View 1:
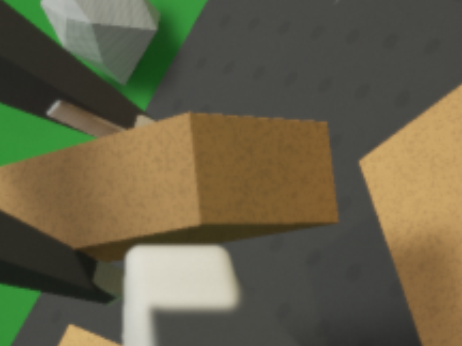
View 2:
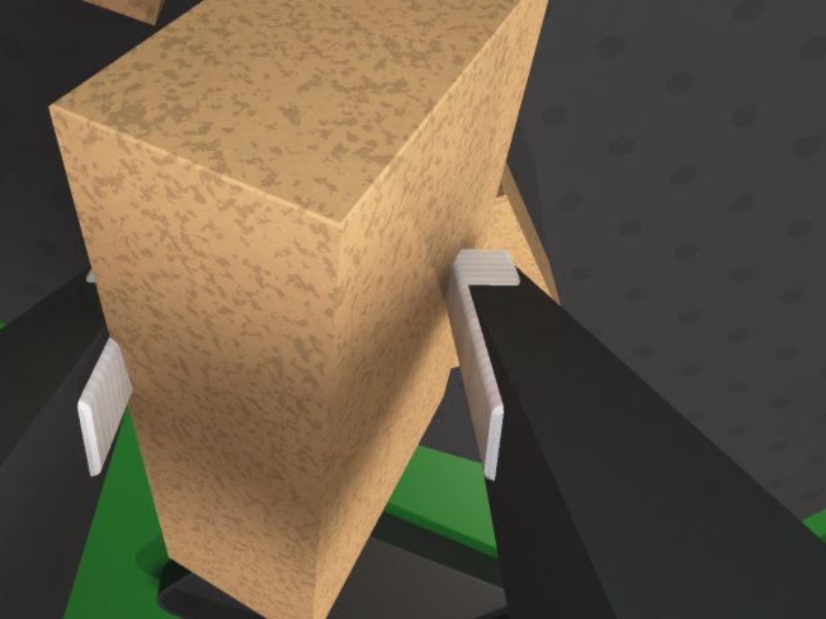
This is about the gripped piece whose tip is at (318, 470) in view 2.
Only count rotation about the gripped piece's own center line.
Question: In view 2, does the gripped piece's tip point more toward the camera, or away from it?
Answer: Away
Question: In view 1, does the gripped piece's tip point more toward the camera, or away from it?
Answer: Toward
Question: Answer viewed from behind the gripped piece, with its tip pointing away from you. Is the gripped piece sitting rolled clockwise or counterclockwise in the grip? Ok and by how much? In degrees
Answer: 28° clockwise
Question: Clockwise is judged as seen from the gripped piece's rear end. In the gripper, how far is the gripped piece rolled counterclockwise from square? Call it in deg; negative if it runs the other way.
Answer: -28
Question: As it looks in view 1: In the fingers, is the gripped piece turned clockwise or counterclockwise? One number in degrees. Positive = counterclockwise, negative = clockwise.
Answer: 28
